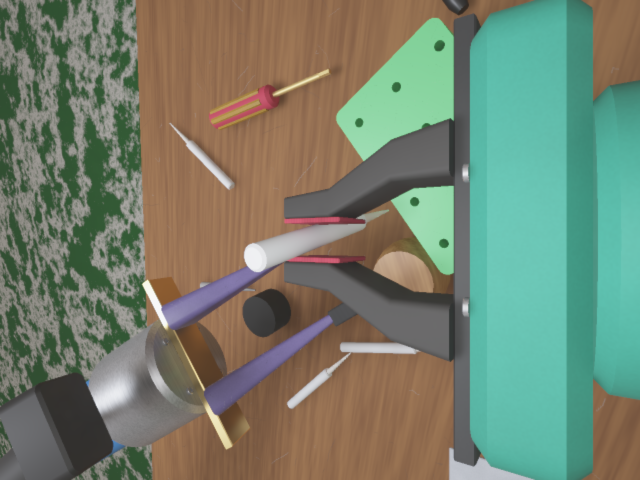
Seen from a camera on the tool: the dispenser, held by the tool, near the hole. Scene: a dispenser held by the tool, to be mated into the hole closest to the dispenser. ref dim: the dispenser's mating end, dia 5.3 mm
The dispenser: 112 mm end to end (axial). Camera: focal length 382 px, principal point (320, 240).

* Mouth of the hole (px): (414, 201)
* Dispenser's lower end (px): (388, 210)
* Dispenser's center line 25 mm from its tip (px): (369, 217)
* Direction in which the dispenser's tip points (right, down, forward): [0.52, -0.20, 0.83]
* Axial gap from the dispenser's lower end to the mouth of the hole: 4.5 cm
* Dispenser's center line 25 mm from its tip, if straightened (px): (369, 217)
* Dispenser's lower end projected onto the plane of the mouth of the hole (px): (414, 201)
